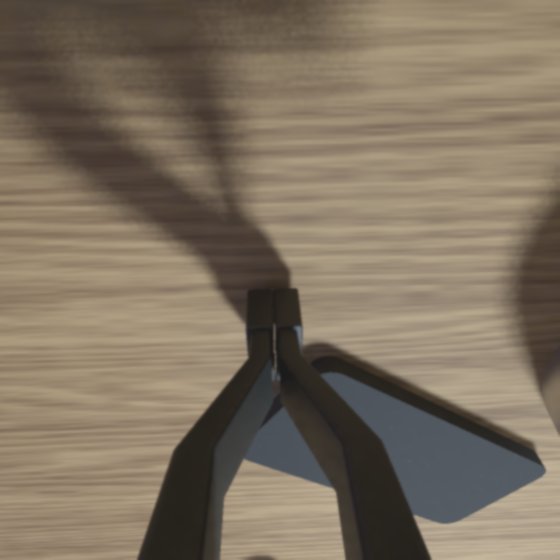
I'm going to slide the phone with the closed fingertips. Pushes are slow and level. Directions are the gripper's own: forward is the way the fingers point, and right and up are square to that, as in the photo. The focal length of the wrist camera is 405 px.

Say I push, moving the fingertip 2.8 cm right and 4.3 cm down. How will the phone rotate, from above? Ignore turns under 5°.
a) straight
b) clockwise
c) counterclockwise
a

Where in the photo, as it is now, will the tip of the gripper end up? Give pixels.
(341, 390)

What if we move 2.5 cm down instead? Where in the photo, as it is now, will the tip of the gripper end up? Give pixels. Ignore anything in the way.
(275, 364)

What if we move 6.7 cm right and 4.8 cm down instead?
(431, 394)
